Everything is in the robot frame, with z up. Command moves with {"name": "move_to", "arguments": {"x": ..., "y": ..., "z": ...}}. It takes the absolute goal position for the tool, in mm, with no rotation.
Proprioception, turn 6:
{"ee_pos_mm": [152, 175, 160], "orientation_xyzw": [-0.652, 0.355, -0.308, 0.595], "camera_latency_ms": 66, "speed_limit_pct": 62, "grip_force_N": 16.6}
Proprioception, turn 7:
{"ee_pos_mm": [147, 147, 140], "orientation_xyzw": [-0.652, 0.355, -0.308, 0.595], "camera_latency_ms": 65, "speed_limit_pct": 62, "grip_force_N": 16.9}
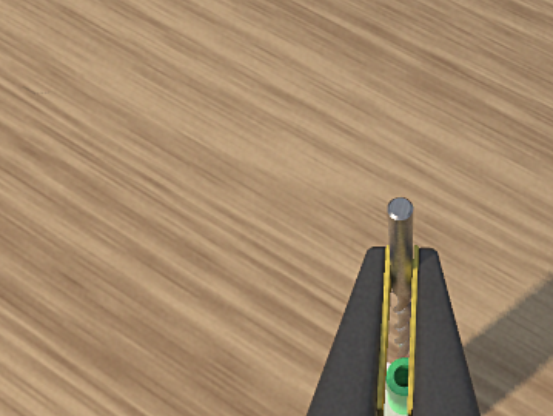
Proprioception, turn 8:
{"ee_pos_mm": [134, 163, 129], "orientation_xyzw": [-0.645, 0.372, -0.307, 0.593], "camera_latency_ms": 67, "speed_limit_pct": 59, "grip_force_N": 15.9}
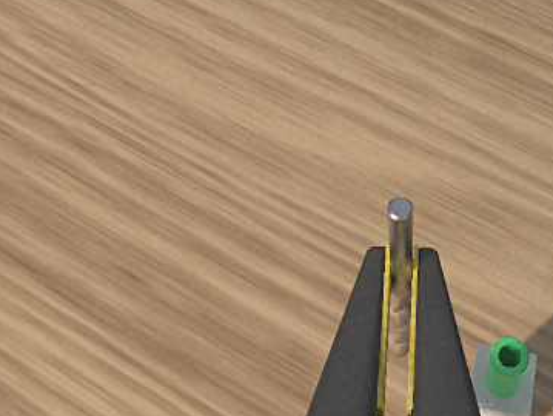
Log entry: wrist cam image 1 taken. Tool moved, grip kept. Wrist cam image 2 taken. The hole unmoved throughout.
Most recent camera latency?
67 ms
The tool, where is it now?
[134, 163, 129]
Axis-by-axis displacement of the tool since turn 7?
[-13, 16, -11]
